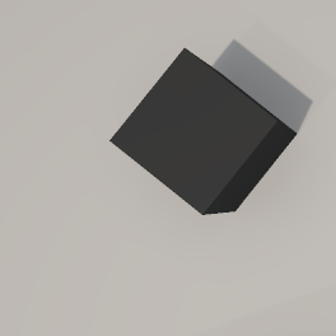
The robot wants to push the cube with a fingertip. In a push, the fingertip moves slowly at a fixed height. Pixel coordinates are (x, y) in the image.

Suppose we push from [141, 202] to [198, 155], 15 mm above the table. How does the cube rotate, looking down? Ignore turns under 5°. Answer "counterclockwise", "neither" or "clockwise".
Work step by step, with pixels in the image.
In the image, it goes mostly right.
The center of mass is at [212, 136]. Projected to the push's height, it's at [218, 138].
The push's line passes through the center of mass.
Pushing right, through the center of mass, slides it with almost no turn.
Answer: neither
